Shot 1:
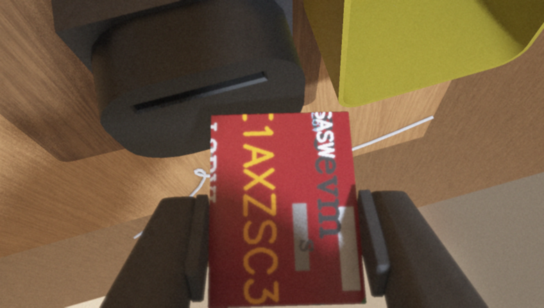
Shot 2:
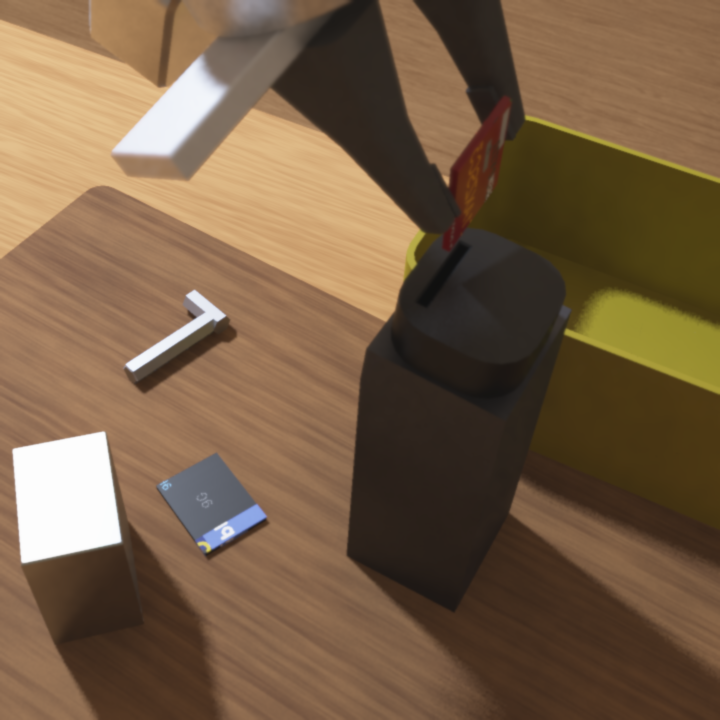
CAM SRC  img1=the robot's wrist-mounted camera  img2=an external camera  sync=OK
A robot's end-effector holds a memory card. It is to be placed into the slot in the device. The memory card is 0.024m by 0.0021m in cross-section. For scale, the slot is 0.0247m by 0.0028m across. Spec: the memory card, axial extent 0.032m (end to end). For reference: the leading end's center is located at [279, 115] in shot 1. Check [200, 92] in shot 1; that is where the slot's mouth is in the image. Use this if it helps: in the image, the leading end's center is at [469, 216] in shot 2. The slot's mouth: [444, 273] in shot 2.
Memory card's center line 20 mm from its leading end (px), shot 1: [284, 227]
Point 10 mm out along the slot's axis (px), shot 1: [211, 141]
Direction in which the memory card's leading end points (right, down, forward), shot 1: [-0.03, -0.95, 0.32]
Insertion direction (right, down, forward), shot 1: [-0.25, -0.92, 0.31]
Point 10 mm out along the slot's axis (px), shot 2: [451, 245]
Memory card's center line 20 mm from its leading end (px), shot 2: [477, 166]
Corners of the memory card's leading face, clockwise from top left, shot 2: [489, 181], [497, 184], [449, 252], [441, 248]
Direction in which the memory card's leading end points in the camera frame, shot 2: [0.01, 0.45, 0.89]
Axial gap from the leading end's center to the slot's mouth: 8.8 mm
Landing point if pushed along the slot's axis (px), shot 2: [462, 241]
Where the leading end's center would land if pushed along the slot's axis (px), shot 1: [267, 72]

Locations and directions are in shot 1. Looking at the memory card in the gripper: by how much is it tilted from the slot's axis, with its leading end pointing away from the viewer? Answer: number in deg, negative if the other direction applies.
1

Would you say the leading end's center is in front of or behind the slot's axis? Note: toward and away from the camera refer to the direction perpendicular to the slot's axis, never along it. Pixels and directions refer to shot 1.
In front

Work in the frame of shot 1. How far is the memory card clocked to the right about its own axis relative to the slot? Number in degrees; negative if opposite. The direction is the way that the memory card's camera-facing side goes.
2

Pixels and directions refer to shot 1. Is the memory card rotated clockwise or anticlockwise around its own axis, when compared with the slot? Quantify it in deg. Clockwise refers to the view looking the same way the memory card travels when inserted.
Clockwise, 2°

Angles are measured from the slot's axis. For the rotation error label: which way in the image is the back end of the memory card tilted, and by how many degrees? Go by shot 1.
Left, 13°

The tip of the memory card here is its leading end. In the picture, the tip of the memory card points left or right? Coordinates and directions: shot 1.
right

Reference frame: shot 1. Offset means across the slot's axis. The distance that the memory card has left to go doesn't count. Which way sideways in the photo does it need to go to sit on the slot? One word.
left

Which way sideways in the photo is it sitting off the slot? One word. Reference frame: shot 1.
right

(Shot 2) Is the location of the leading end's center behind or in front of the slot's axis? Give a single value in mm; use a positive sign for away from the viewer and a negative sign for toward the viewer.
12.7

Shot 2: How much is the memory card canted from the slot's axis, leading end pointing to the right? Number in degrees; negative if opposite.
4

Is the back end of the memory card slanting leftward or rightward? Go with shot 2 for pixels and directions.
It slants leftward.
